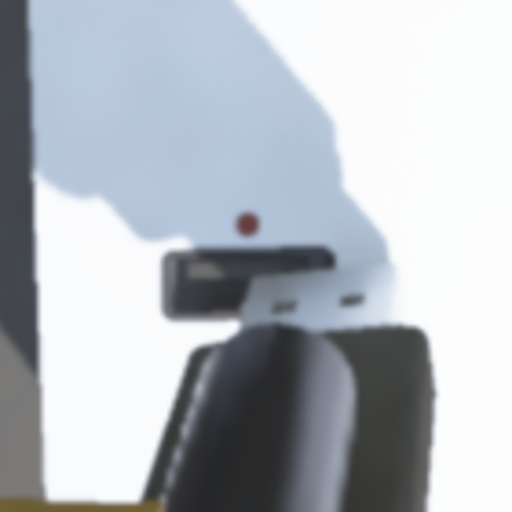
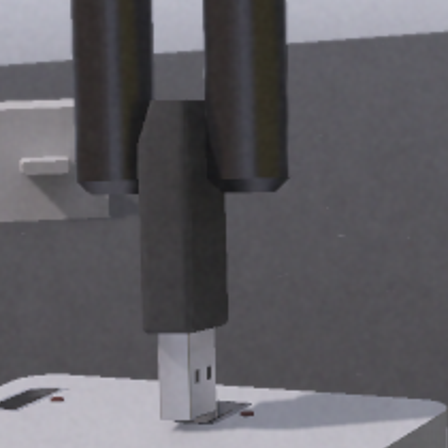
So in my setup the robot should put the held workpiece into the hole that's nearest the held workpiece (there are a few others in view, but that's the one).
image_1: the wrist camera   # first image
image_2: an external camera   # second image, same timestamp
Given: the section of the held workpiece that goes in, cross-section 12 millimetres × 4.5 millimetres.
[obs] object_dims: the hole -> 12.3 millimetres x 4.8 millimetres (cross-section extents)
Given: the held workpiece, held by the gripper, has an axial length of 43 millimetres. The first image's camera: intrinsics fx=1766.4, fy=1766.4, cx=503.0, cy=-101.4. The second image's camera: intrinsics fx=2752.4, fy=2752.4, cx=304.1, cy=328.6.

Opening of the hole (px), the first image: (248, 284)
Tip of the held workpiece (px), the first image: (329, 294)
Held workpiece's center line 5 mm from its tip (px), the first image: (323, 325)
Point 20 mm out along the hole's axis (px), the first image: (239, 411)
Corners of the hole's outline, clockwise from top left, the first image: (169, 258), (326, 254), (325, 310), (170, 314)
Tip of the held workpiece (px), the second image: (188, 415)
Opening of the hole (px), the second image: (212, 412)
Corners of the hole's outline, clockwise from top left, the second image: (177, 420), (215, 401), (246, 404), (209, 423)
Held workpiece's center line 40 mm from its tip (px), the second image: (180, 123)
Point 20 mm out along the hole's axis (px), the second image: (208, 271)
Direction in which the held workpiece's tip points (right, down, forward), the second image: [0.02, 1.00, 0.07]
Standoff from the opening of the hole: 0.9 mm
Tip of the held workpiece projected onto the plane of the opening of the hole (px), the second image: (188, 422)
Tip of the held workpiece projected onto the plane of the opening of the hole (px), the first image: (329, 289)

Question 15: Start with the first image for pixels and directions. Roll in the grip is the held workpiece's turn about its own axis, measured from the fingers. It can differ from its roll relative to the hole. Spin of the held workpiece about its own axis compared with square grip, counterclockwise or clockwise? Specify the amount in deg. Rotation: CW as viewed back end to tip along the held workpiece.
Counterclockwise, 8°

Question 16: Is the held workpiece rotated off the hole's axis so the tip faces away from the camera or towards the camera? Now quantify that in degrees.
Towards, 3°

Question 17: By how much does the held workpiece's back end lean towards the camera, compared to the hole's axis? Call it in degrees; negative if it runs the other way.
-3

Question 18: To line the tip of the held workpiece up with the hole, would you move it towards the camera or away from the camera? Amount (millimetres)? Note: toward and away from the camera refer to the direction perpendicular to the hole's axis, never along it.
Towards, 0.5 mm

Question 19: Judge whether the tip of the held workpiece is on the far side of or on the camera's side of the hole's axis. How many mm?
Far side, 0.5 mm

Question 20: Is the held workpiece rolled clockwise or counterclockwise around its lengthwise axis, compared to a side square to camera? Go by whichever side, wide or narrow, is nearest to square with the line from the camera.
Counterclockwise

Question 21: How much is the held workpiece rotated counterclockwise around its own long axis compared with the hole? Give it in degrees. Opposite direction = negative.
8

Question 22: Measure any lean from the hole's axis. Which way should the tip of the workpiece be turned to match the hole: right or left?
Left

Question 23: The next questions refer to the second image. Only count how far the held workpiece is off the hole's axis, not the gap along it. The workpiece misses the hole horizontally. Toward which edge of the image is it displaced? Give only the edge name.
left

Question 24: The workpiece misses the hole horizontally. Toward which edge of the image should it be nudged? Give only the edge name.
right
